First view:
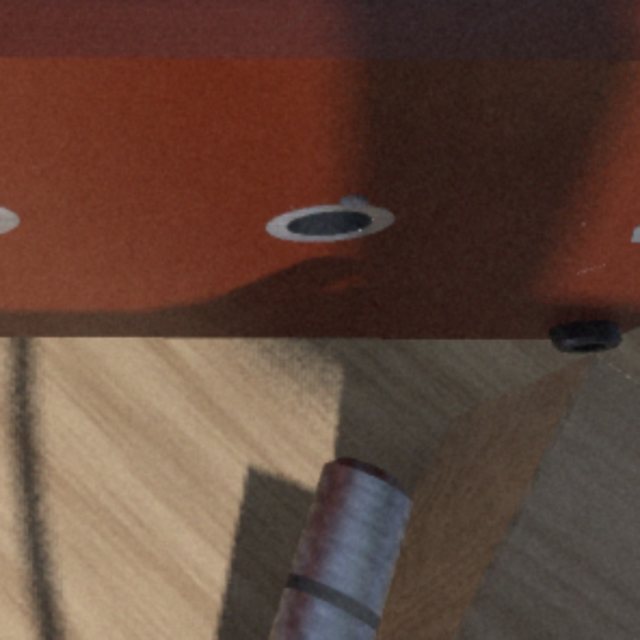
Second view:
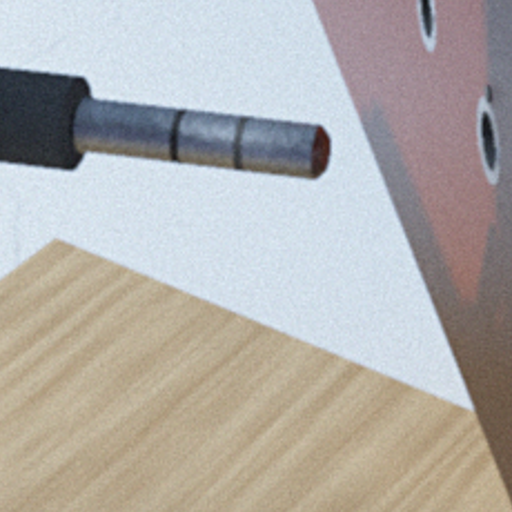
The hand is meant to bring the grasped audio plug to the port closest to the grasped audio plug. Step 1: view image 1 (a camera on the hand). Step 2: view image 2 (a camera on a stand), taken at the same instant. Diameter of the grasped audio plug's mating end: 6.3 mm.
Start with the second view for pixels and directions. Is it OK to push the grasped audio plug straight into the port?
No. Tilt the grasped audio plug's tail end 13° toward the bottom of the picture and 24° toward the viewer, pivoting on its leading end. Shift the grasped audio plug 0.6 mm toward the bottom of the picture. Then slide it straight in.
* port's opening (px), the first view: [329, 223]
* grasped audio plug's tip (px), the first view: [371, 472]
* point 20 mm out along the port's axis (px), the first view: [378, 495]
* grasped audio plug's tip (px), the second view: [326, 153]
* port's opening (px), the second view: [488, 140]
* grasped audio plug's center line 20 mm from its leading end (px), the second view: [157, 133]
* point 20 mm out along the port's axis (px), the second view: [314, 160]
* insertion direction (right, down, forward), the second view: [0.99, -0.09, 0.12]
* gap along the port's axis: 18.5 mm
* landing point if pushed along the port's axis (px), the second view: [488, 135]
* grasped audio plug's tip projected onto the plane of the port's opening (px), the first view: [326, 221]
